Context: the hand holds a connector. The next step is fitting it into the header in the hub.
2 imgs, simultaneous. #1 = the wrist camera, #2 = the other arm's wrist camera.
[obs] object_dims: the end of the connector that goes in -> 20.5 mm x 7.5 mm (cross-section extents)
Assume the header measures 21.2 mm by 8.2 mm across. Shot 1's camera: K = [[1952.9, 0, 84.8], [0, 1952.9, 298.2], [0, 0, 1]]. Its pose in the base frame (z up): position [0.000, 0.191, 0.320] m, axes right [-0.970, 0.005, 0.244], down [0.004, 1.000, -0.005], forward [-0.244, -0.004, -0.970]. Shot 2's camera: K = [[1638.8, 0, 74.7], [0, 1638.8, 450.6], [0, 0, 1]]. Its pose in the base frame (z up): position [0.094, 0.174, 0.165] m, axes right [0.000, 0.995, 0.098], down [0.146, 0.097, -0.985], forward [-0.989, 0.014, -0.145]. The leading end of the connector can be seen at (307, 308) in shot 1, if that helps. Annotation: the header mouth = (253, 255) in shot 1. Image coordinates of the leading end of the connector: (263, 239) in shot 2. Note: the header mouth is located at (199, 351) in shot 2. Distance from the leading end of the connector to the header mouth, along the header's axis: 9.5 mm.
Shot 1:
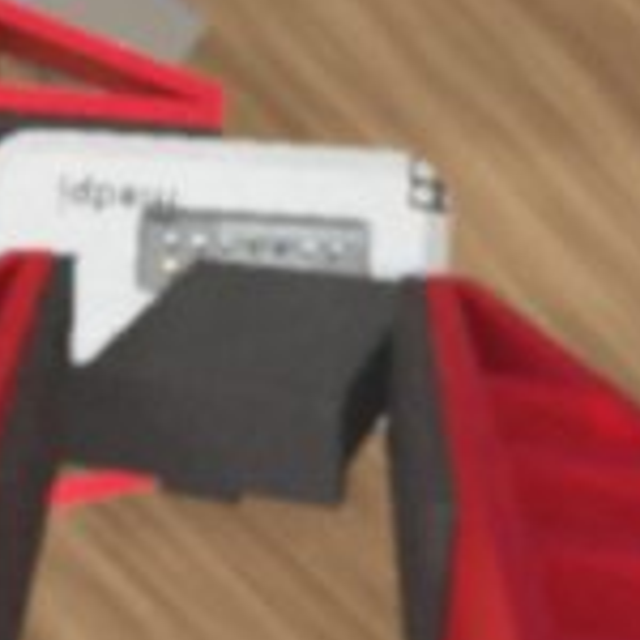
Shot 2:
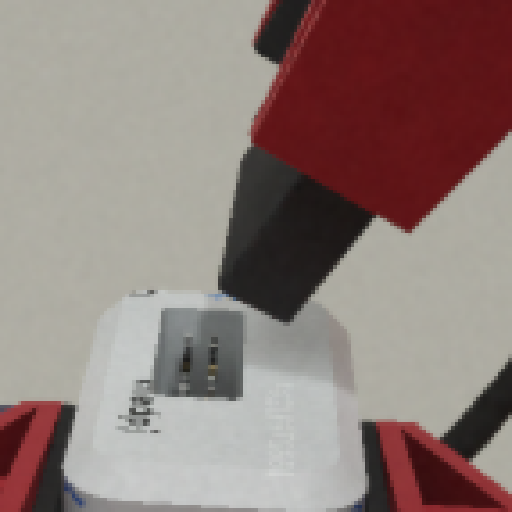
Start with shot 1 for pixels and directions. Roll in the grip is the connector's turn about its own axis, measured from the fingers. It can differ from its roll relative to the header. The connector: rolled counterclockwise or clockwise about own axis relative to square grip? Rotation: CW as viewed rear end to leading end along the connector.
counterclockwise

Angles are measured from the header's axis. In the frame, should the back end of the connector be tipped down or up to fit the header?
up

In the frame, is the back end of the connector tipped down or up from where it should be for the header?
down

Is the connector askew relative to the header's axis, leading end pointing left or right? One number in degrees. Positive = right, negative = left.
20

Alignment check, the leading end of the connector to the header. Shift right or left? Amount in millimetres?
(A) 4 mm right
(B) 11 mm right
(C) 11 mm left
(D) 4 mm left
D

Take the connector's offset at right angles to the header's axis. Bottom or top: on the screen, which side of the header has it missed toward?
bottom
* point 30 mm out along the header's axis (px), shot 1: (259, 213)
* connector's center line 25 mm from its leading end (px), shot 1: (201, 429)
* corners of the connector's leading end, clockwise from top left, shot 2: (240, 157), (307, 191), (288, 328), (214, 291)
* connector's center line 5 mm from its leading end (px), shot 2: (291, 202)
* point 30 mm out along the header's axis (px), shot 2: (217, 23)
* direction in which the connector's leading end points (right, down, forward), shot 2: [-0.42, 0.58, 0.70]
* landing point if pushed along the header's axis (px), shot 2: (256, 334)
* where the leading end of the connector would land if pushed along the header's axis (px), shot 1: (303, 316)

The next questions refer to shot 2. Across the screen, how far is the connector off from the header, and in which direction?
5 mm to the right

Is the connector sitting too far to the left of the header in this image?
No
